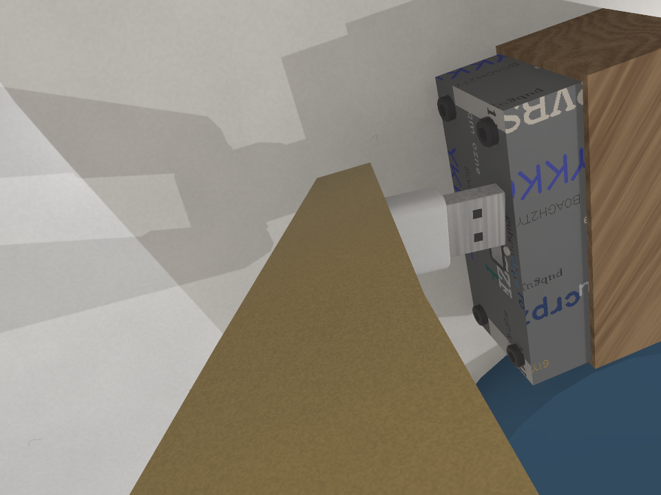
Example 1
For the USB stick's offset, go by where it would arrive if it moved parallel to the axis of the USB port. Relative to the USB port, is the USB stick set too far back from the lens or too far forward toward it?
Too far forward toward the lens, 11 mm.
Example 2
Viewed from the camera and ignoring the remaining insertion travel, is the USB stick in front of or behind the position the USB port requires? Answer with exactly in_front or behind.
in_front
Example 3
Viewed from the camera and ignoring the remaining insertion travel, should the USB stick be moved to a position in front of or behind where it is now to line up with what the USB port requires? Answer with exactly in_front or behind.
behind
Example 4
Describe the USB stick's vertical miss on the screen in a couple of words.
Too far up
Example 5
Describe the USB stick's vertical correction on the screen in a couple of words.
Move it down
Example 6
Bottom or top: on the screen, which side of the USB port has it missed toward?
top
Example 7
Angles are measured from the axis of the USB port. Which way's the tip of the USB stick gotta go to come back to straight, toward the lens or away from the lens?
Away
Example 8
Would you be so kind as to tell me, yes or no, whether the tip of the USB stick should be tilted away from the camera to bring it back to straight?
Yes
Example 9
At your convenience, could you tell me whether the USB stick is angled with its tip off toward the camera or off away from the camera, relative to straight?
Toward
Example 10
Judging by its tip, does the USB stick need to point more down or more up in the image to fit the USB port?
up
